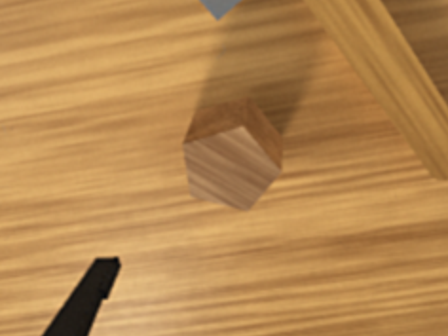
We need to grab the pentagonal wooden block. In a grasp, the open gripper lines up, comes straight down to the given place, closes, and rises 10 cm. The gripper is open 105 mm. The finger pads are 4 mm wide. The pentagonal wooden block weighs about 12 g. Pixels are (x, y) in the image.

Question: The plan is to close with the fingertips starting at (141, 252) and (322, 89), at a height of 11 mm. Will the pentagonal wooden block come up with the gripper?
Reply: Yes.
